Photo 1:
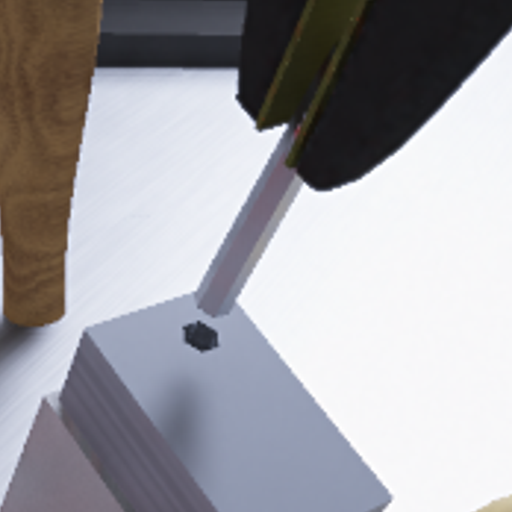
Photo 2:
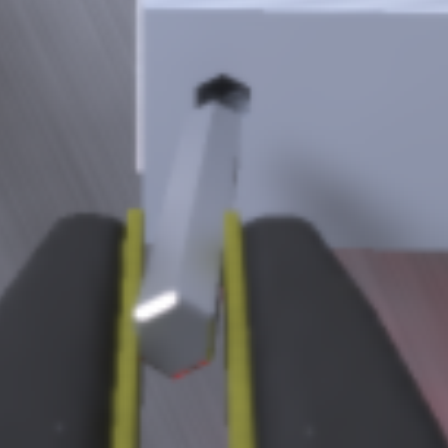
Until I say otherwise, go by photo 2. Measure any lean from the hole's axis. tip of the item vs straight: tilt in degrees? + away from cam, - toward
+11°

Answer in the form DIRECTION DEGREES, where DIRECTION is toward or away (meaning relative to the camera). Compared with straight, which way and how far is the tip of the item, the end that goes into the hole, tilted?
away 11

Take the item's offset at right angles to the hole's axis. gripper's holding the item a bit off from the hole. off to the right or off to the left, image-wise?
to the left

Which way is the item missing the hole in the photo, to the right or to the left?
It's missing it to the left.

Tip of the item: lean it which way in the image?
Left

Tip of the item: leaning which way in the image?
Right
